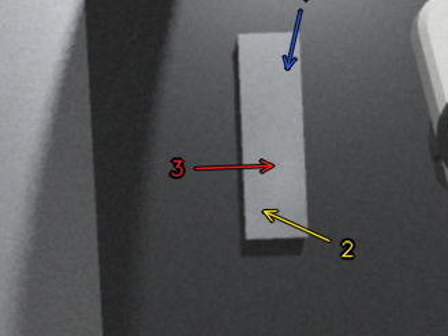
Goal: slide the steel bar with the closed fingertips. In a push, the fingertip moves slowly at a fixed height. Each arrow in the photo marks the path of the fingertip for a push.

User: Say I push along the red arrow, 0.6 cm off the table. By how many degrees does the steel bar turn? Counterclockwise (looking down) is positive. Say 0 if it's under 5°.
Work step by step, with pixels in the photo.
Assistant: The push goes from (195, 168) to (272, 165).
In the photo, it goes mostly right.
The center of mass is at (271, 136).
The push's line passes below the center of mass.
Pushing right, below the center of mass, turns it counterclockwise.
Answer: 19
